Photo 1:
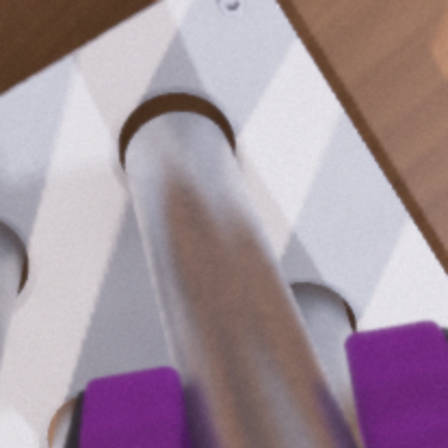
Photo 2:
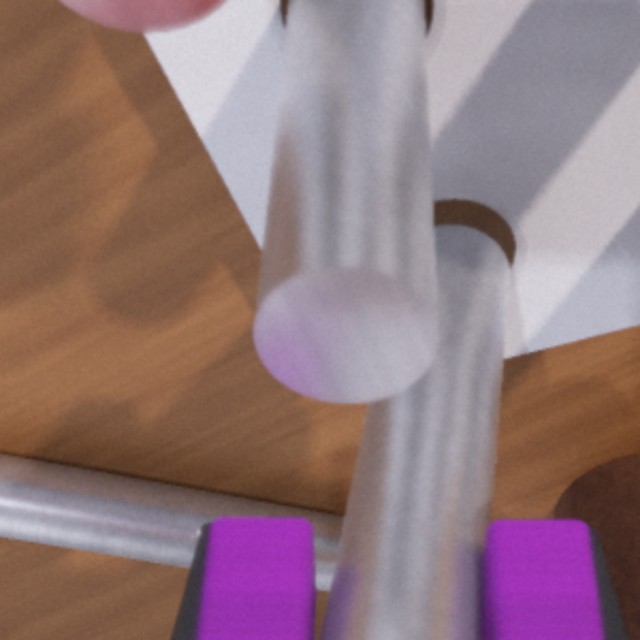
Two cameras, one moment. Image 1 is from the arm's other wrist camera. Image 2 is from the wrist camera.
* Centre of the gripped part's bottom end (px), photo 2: (452, 274)
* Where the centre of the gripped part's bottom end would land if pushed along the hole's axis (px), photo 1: (177, 149)
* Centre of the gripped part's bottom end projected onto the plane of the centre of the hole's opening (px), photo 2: (451, 257)
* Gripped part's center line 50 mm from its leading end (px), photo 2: (416, 532)
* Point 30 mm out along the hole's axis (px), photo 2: (460, 409)
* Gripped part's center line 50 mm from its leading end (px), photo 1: (246, 368)
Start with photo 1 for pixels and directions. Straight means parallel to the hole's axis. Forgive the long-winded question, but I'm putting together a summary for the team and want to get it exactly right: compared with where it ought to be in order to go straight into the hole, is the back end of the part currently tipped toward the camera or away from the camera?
Away
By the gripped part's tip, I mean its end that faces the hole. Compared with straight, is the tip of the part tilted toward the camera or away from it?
The tip is tilted 4.2° toward the camera.
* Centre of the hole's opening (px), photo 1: (176, 150)
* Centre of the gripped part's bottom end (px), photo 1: (177, 159)
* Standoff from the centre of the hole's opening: 3.8 mm
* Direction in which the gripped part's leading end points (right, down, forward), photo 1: [-0.13, -0.34, 0.93]
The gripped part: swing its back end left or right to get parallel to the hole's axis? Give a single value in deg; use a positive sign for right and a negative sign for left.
-7.7
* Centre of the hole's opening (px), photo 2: (452, 256)
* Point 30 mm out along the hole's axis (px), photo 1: (181, 243)
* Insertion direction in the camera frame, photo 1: [0.00, -0.28, 0.96]
